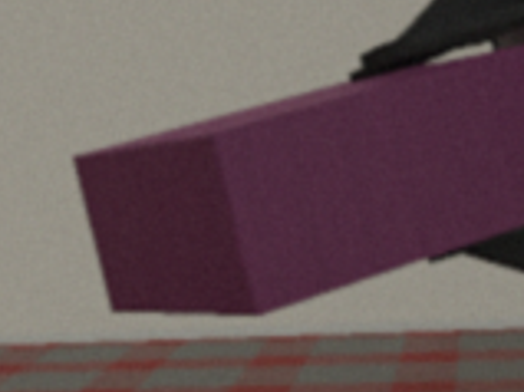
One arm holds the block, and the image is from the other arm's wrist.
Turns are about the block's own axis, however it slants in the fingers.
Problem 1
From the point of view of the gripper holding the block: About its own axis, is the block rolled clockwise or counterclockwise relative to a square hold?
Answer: counterclockwise

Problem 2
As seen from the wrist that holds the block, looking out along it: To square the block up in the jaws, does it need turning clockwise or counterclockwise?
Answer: clockwise
